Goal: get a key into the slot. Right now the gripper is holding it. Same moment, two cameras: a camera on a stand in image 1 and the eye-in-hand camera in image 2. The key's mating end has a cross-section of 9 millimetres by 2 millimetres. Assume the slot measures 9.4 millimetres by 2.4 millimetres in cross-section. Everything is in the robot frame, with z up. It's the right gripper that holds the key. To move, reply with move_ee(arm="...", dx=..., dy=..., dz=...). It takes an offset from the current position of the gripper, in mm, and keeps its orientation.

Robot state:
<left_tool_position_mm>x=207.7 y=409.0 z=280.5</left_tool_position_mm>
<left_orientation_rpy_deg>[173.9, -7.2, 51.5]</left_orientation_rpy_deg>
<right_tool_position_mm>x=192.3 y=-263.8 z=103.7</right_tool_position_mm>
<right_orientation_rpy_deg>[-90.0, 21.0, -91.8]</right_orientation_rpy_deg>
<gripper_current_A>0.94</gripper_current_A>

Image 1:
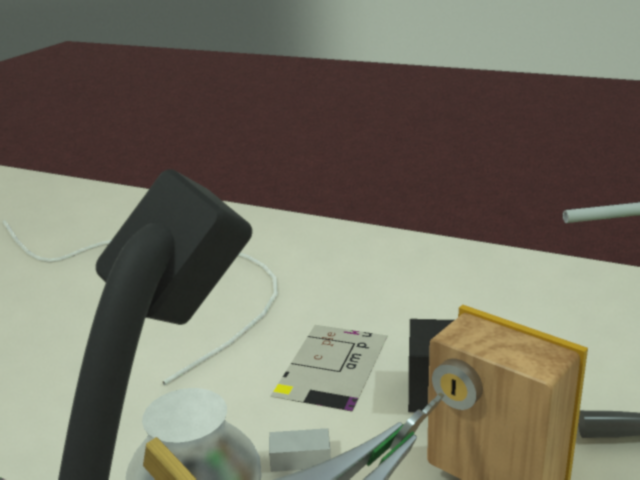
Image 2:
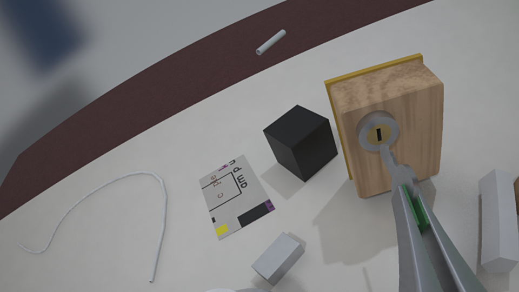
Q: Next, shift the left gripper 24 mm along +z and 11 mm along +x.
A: move_ee(arm="left", dx=11.0, dy=0.0, dz=24.0)
